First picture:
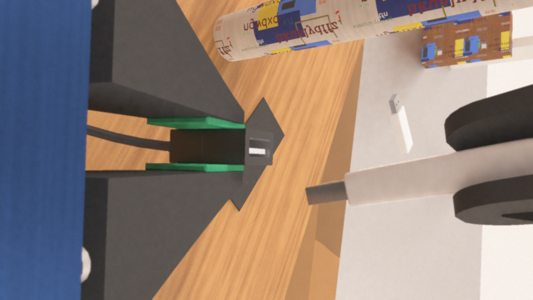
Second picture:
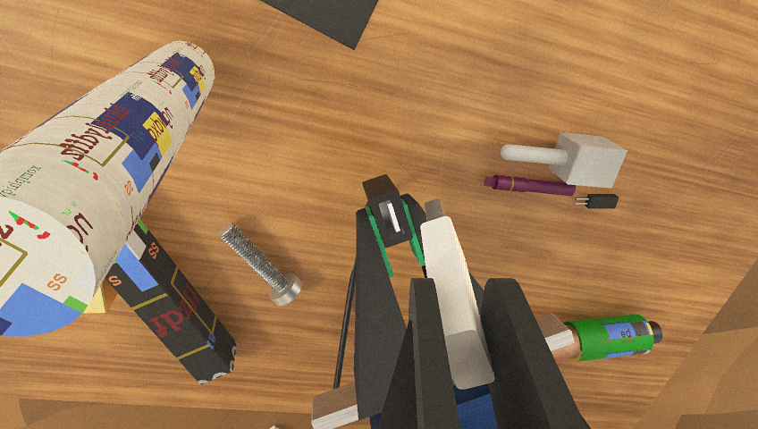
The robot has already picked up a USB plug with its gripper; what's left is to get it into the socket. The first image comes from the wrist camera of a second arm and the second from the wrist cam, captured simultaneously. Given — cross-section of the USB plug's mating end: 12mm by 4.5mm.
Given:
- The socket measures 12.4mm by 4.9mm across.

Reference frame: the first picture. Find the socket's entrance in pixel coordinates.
(260, 147)
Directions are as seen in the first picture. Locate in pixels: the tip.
(318, 193)
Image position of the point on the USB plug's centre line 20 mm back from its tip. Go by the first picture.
(391, 181)
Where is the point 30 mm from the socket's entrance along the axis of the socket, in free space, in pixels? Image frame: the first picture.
(370, 148)
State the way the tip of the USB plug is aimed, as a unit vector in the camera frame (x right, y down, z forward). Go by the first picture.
[-0.77, 0.20, 0.60]
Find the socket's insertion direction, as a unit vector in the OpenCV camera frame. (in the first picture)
[-0.91, -0.01, 0.42]
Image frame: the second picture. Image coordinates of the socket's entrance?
(391, 219)
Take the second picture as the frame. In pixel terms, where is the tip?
(438, 217)
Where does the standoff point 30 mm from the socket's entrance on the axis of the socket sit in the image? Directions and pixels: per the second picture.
(410, 254)
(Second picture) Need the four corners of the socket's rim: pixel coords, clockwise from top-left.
(378, 203), (393, 198), (404, 234), (390, 239)
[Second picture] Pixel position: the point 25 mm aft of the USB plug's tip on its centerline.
(449, 275)
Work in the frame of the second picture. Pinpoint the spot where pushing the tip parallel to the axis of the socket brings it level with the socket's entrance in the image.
(425, 201)
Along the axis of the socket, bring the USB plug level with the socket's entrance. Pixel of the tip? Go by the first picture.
(262, 190)
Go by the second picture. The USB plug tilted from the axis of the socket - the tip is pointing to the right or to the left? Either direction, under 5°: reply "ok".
right
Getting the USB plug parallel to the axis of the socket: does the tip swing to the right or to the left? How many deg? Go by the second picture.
7° left
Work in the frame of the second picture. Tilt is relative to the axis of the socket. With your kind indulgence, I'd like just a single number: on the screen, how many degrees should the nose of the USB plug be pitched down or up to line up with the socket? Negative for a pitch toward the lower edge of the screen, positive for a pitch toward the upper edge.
-16°
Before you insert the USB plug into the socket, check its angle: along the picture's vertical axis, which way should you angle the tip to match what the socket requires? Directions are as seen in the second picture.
Down
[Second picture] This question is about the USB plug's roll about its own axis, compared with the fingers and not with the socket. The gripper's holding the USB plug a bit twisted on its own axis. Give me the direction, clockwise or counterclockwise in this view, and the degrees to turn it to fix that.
Clockwise, 21°
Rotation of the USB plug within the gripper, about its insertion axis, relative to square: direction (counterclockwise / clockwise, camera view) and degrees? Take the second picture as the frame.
counterclockwise, 21°
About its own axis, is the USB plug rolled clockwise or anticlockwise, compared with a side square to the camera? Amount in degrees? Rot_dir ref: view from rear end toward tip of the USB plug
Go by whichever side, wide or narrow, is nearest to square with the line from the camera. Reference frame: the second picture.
8° anticlockwise
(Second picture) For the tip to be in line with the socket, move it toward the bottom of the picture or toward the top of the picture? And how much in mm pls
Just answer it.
5.3 mm down
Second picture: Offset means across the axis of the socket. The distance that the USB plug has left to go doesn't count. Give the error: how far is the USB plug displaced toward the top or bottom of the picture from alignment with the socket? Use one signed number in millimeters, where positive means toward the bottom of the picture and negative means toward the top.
-5.3 mm
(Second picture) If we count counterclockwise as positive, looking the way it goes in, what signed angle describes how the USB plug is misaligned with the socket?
5°
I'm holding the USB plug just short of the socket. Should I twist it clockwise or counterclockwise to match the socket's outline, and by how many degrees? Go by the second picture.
Clockwise, 5 degrees.
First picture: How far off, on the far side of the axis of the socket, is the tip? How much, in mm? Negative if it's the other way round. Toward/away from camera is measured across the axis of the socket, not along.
+2.1
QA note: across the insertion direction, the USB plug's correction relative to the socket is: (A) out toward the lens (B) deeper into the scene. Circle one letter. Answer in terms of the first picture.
A
